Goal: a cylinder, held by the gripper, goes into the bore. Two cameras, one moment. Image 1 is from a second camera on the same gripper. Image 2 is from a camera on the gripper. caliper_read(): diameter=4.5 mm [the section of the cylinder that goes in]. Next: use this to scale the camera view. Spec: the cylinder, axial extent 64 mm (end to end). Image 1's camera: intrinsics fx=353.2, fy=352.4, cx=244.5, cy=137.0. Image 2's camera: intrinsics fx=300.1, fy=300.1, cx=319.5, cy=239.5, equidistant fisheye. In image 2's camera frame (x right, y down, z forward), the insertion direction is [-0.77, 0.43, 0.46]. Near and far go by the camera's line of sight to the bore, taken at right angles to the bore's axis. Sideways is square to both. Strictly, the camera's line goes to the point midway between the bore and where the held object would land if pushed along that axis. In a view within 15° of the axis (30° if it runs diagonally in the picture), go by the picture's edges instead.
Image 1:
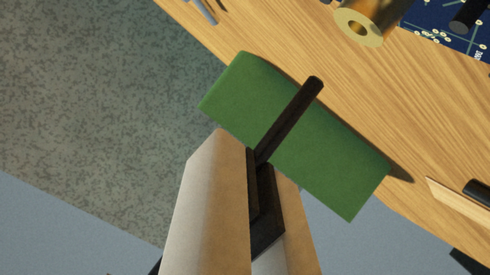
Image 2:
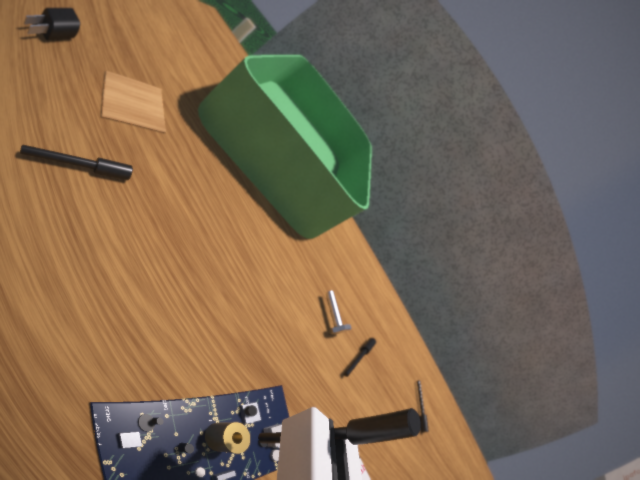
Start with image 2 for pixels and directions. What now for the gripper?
It's lined up and straight, so guide it straight in.

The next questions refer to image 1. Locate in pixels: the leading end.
(317, 79)

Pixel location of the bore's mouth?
(357, 28)

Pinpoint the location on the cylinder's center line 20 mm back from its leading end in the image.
(269, 143)

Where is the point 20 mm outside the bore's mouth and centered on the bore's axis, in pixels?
(309, 91)

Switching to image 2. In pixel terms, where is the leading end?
(261, 437)

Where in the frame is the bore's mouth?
(237, 438)

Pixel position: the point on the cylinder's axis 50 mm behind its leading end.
(371, 429)

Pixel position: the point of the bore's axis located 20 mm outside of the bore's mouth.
(267, 438)

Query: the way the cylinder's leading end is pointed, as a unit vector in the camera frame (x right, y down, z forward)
[-0.77, 0.44, 0.46]

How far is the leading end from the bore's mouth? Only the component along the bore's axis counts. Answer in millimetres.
16.2 mm

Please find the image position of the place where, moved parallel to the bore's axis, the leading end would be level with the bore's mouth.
(237, 437)

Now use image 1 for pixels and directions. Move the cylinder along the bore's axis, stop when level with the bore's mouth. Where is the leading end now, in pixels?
(357, 28)
